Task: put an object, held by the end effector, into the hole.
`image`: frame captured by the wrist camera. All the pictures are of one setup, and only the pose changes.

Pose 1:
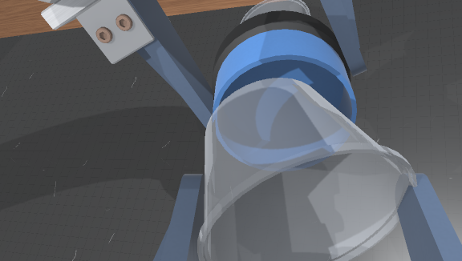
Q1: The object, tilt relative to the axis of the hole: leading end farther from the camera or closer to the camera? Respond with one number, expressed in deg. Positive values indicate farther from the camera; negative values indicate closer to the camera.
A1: -6

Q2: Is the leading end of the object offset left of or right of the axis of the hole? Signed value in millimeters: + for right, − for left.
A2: -6.0

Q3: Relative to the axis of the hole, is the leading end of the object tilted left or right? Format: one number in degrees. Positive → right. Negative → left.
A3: -15

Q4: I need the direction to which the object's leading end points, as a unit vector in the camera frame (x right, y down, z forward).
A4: [-0.29, -0.73, 0.62]

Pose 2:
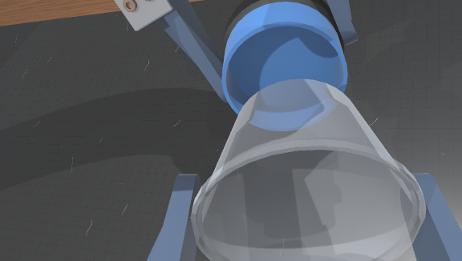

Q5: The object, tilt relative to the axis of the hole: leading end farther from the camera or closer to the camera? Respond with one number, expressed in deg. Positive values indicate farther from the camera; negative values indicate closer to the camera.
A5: 0

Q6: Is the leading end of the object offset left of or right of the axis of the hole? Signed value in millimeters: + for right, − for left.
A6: 2.6

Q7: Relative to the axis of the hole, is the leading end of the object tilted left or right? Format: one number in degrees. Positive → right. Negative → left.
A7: 0

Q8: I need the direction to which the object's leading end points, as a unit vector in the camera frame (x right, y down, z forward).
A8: [-0.01, -0.71, 0.70]

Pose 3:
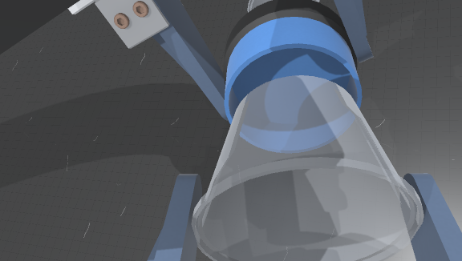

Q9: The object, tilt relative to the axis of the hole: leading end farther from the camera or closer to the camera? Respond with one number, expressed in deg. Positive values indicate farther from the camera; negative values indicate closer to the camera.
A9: -4

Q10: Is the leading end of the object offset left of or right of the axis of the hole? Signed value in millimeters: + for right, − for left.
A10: 0.3

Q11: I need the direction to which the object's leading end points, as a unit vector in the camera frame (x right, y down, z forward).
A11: [-0.02, -0.79, 0.61]

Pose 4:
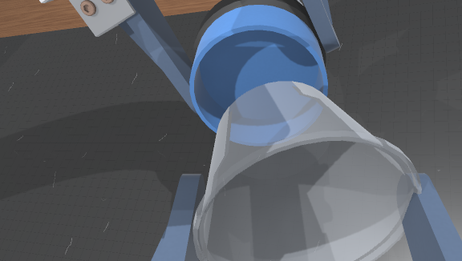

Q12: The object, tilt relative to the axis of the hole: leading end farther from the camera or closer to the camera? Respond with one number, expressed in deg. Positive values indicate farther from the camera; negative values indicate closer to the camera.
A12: 0

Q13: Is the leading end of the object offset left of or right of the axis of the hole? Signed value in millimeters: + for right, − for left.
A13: 5.8

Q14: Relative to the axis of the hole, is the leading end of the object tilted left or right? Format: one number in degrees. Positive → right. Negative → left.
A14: -11

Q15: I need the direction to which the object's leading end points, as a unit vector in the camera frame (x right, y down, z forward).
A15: [-0.19, -0.67, 0.72]

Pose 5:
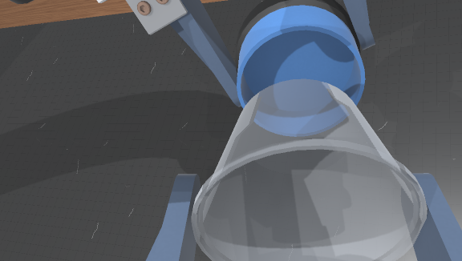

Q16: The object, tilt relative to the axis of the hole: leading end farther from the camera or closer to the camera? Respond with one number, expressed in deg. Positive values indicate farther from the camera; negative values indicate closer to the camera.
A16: 0

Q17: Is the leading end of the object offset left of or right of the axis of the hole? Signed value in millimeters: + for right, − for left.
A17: -2.2

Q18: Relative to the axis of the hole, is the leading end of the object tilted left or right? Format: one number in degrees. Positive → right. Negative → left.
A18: 0

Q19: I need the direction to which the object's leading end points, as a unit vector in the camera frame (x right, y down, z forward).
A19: [0.01, -0.71, 0.70]

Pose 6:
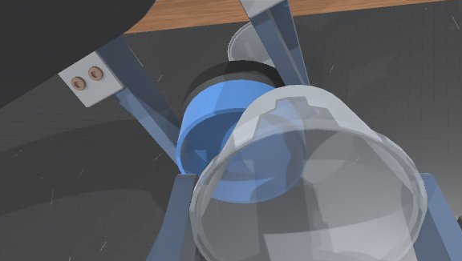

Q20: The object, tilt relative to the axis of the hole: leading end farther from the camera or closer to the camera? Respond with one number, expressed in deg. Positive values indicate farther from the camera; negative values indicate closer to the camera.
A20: 8

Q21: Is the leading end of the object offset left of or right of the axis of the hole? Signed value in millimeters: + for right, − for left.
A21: 18.2

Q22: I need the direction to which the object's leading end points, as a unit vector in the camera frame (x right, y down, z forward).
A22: [-0.01, -0.60, 0.80]

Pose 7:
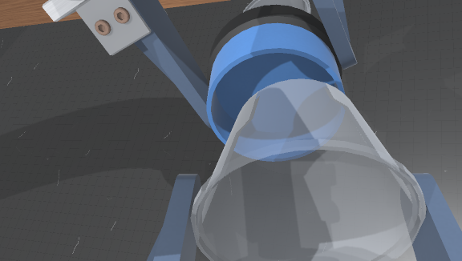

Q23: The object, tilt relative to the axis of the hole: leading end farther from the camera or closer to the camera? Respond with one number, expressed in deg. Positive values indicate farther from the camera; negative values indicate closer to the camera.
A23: 1

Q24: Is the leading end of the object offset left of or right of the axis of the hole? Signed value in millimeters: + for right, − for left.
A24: 6.1

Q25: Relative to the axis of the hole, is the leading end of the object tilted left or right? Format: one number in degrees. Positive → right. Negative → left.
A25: 0

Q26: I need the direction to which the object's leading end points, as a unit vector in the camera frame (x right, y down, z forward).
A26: [-0.01, -0.71, 0.70]

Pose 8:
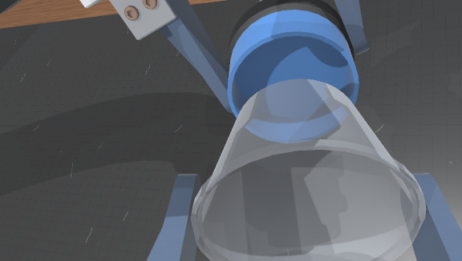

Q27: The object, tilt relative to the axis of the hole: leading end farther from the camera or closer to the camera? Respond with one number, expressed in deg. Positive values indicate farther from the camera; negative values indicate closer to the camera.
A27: 0

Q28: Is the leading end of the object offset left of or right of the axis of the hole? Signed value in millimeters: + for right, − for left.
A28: 0.0

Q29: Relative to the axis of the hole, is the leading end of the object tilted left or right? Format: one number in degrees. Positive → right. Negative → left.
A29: 0

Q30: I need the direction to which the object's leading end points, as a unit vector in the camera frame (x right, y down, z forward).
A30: [-0.01, -0.71, 0.70]
